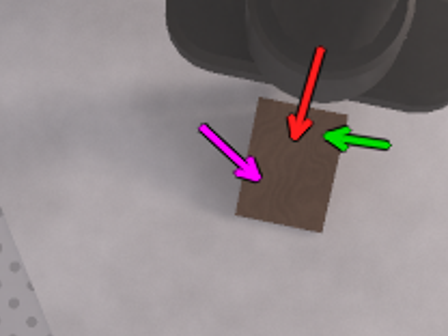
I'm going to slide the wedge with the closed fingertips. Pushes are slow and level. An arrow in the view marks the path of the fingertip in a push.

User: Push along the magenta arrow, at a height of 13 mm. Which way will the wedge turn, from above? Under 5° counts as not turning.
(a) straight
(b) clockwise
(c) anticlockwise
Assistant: c
